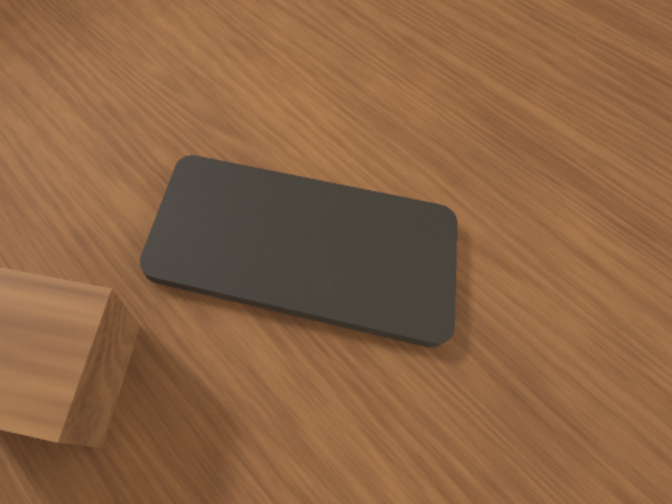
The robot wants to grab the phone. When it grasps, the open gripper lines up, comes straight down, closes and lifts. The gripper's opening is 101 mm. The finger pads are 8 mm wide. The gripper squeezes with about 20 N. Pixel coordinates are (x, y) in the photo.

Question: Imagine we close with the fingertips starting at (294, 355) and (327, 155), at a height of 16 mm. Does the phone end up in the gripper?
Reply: No.
